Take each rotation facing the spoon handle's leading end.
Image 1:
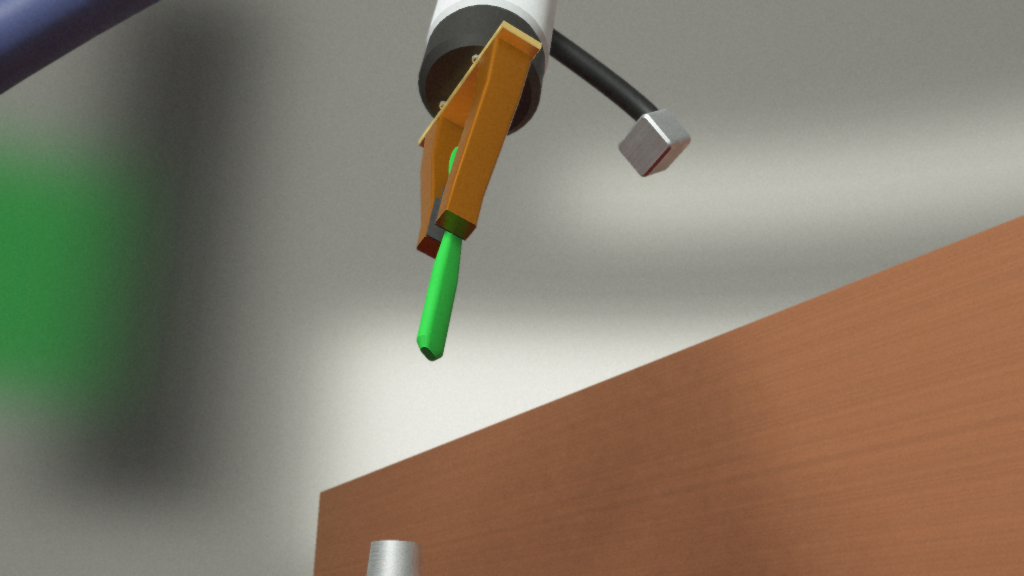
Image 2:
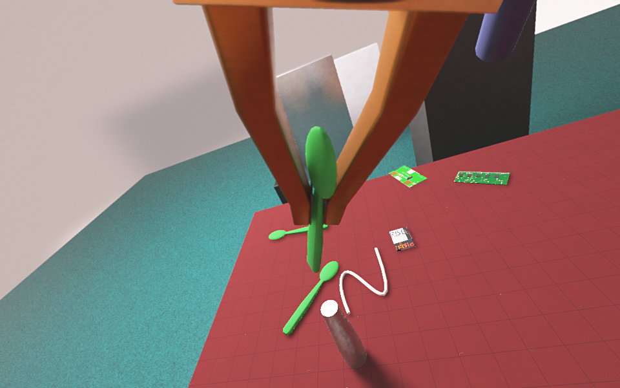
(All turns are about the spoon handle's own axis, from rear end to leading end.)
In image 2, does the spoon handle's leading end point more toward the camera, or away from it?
Away
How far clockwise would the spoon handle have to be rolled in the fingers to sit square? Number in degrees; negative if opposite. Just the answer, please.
-28
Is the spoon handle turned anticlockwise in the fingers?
No
